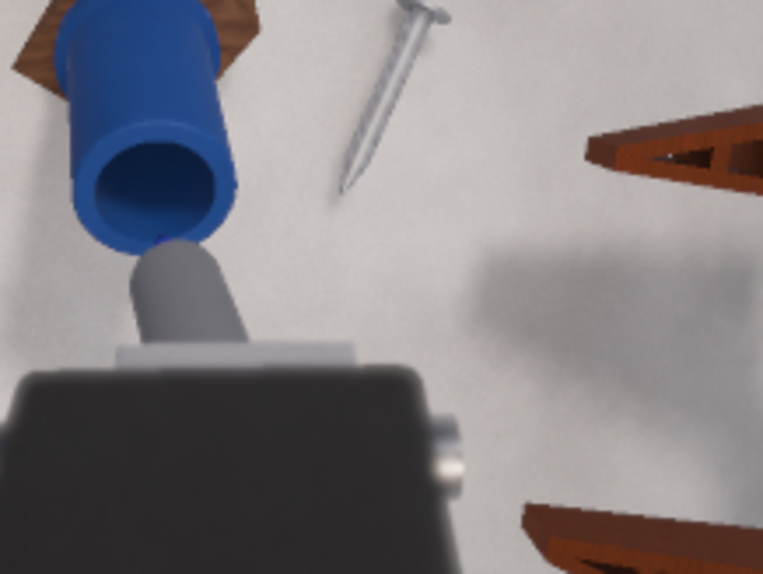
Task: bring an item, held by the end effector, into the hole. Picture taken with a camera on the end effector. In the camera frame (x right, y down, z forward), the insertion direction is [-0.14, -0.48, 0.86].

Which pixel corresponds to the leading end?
[161, 238]
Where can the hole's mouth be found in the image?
[155, 192]
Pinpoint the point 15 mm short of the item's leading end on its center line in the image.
[175, 281]
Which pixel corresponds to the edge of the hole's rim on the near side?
[148, 141]
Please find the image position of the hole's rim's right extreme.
[215, 184]
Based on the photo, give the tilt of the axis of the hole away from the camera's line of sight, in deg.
35
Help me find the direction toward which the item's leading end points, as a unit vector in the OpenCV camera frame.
[-0.18, -0.21, 0.96]
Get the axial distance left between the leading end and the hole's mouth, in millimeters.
10.5
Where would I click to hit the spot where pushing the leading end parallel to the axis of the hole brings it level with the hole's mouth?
[155, 191]
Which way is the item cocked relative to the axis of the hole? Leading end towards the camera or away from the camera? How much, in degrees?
16° away
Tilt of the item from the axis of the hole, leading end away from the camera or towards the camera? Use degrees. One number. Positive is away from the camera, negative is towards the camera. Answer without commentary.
16
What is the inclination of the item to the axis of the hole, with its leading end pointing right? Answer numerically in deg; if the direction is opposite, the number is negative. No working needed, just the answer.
-4
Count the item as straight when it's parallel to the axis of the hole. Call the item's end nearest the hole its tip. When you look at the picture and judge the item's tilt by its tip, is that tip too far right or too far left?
The tip is too far left.
